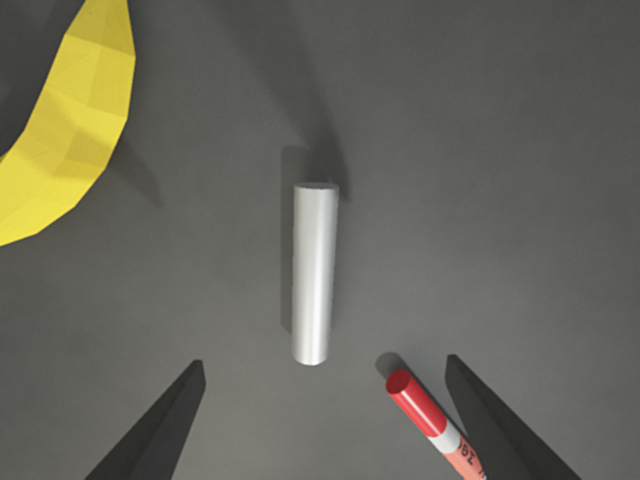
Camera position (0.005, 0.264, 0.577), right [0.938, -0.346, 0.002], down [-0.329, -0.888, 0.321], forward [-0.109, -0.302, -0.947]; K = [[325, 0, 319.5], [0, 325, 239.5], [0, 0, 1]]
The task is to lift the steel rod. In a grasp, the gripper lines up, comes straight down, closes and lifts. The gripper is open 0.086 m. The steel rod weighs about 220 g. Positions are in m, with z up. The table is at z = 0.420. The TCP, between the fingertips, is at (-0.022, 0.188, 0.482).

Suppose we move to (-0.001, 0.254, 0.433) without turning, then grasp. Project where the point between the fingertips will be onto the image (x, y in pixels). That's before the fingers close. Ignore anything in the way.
(314, 159)

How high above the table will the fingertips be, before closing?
0.013 m

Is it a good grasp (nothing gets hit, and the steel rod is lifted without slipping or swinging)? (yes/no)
no

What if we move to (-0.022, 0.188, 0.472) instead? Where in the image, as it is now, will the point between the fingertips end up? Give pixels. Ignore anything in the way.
(324, 351)

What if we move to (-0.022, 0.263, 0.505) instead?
(208, 180)
